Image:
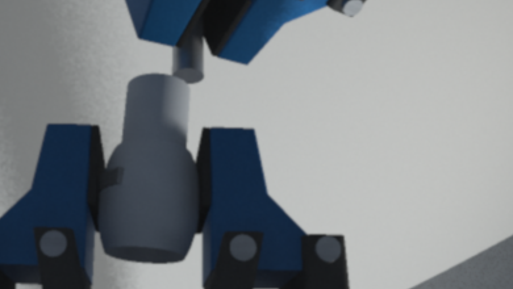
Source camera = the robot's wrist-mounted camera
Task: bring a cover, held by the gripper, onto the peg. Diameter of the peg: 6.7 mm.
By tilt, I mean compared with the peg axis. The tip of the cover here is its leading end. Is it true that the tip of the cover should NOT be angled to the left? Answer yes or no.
no

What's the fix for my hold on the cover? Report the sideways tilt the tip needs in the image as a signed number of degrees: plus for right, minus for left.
-3°

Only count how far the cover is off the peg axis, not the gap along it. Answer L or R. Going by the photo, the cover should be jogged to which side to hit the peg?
R
